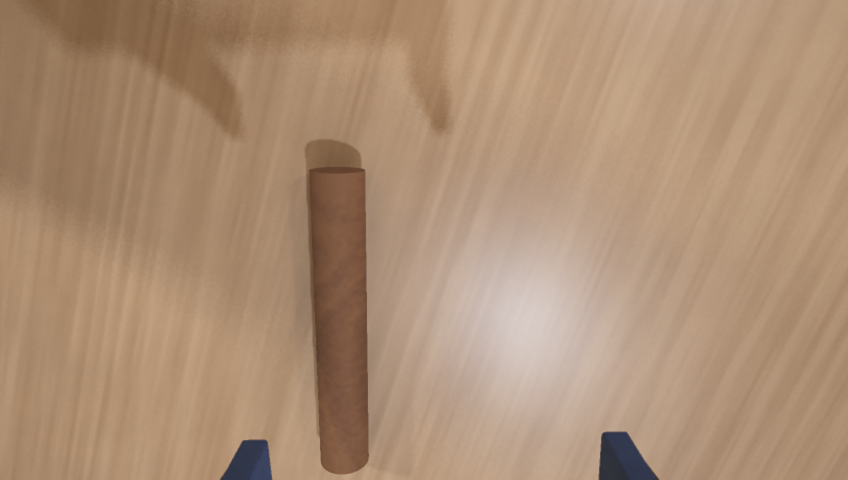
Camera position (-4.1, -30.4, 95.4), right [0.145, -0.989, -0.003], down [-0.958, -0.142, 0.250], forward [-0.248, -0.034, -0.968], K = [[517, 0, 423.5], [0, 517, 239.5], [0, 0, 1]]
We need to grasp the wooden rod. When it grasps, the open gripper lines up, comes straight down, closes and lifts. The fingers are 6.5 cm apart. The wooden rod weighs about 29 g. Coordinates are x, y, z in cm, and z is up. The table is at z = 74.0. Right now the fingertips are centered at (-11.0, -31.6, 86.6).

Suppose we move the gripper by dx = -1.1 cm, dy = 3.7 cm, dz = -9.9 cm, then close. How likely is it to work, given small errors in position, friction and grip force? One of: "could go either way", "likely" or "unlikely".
unlikely

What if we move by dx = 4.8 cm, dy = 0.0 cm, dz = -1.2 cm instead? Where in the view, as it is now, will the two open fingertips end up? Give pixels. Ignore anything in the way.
(307, 229) and (633, 221)

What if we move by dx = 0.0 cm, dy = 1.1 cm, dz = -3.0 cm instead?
(262, 386) and (517, 380)
